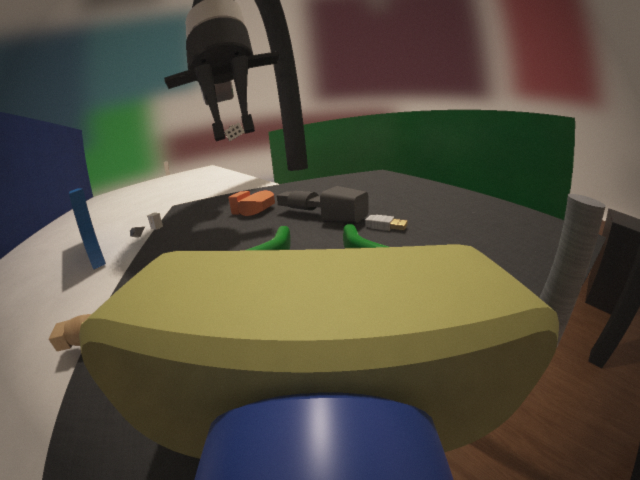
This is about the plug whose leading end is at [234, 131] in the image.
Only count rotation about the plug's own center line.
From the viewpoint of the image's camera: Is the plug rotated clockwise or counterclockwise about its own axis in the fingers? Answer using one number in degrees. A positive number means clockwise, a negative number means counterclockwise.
-17

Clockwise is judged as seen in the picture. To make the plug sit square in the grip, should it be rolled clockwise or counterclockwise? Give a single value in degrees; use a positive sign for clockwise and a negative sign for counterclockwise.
+17
